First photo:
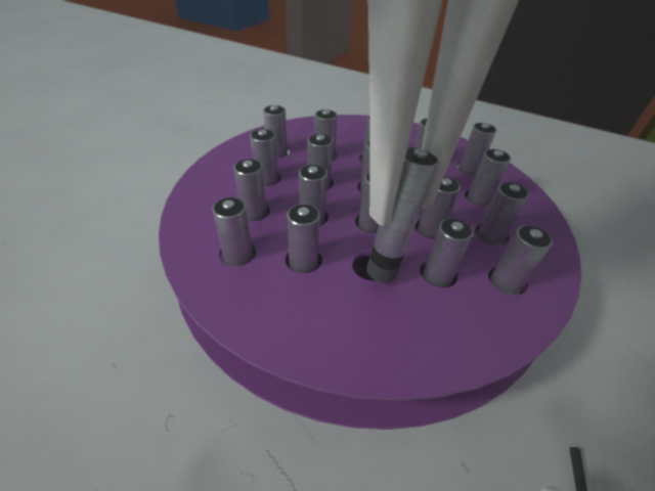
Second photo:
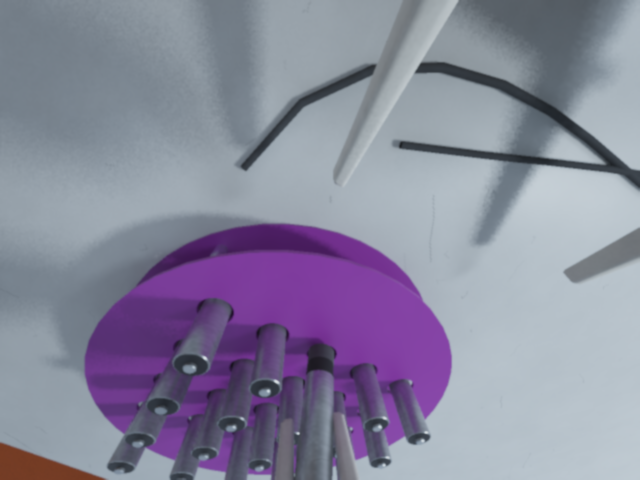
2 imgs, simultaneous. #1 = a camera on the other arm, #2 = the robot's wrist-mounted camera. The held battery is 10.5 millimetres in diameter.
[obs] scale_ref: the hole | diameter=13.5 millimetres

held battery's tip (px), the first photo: (381, 272)
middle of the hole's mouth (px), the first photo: (370, 266)
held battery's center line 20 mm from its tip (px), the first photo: (396, 226)
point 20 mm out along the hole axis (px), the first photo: (378, 224)
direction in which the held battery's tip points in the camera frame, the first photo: [-0.14, 0.76, 0.64]
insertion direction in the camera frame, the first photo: [-0.04, 0.71, 0.70]
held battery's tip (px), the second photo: (321, 350)
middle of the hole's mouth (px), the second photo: (321, 355)
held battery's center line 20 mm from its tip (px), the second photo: (318, 403)
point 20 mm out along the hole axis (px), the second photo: (325, 404)
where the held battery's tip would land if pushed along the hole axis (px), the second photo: (320, 346)
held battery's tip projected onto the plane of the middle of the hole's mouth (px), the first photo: (380, 276)
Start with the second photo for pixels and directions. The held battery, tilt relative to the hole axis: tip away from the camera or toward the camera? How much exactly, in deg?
toward, 0.9 degrees
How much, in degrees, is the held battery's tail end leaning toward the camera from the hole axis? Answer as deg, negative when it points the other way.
-0.9
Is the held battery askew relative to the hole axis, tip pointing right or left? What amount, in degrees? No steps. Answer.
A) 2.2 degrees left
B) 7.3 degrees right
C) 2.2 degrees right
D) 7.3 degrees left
B
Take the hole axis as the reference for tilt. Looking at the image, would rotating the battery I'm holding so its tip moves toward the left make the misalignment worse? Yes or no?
No
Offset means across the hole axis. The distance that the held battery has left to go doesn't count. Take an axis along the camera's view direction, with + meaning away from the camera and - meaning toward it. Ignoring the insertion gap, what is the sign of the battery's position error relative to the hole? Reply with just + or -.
-
